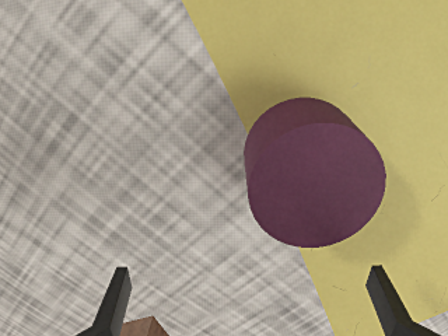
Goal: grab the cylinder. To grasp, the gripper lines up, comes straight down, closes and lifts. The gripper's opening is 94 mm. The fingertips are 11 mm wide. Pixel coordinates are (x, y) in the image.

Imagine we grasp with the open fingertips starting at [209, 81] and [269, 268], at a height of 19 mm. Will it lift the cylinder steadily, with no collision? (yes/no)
no
